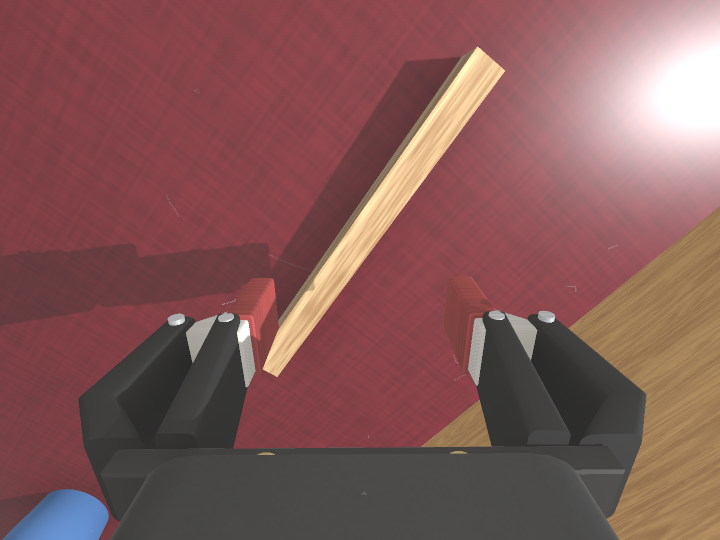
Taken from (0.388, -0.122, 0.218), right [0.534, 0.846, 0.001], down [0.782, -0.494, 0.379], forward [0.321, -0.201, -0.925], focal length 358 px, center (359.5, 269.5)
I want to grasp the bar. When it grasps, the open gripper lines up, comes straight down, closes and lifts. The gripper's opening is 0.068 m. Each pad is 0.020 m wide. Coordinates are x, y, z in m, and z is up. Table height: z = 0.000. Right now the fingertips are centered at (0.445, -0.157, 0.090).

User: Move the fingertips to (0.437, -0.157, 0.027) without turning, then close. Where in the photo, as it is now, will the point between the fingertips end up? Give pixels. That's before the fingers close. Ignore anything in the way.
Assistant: (353, 239)

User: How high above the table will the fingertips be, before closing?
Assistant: 0.027 m

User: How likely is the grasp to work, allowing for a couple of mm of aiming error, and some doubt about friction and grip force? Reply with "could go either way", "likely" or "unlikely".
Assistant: could go either way
